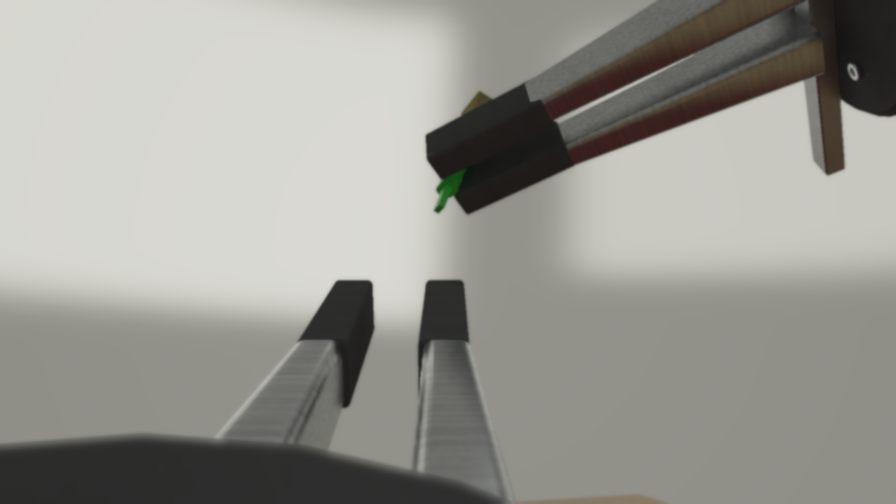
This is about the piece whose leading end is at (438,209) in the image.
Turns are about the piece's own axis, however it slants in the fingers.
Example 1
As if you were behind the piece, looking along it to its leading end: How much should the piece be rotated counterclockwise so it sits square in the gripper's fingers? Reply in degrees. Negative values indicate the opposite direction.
32
